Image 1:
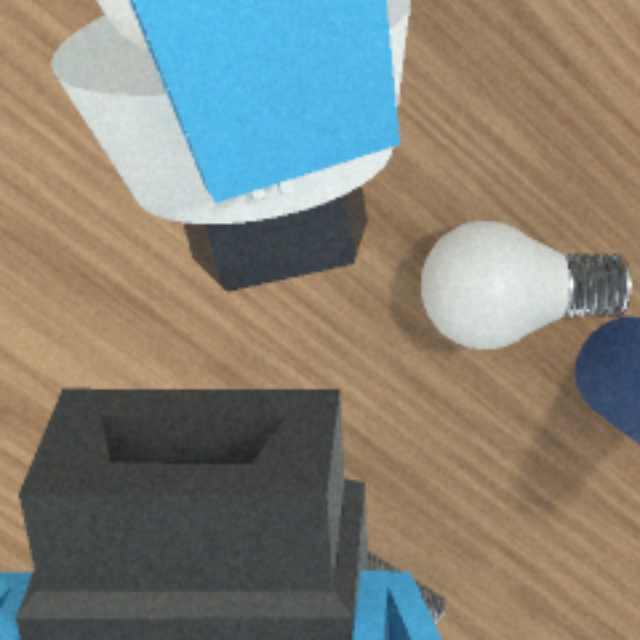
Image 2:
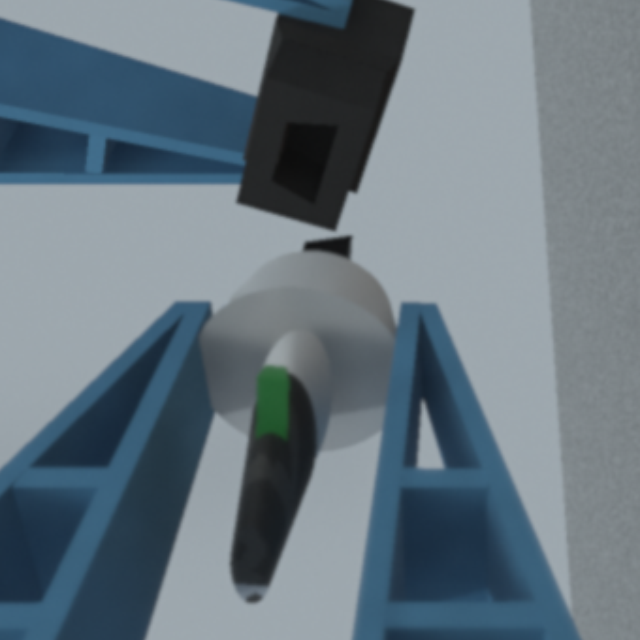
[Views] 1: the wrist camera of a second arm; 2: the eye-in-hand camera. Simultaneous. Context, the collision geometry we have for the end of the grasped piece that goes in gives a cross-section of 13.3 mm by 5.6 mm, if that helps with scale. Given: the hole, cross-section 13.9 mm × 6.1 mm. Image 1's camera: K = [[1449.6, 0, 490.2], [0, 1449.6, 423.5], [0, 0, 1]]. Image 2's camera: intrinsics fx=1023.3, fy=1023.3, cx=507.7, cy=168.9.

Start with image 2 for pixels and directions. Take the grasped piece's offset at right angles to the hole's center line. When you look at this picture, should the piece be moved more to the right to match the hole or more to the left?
left
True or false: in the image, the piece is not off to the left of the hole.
True
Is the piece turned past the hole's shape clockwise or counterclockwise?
counterclockwise
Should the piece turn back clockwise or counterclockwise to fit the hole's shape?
clockwise
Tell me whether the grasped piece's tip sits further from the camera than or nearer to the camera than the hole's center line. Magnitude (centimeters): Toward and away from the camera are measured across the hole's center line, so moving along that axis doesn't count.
further, 0.72 cm
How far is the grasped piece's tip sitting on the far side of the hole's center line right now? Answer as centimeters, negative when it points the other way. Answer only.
0.72
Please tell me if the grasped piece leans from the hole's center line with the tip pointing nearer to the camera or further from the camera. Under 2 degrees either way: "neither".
further
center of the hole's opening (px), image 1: [188, 438]
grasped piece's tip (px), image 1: [286, 262]
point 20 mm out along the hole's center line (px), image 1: [156, 186]
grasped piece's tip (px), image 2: [327, 273]
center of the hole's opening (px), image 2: [302, 159]
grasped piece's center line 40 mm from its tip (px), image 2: [255, 549]
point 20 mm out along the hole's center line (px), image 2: [263, 273]
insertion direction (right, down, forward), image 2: [0.06, -0.63, 0.77]
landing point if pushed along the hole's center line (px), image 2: [343, 214]
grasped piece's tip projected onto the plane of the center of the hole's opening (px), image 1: [295, 386]
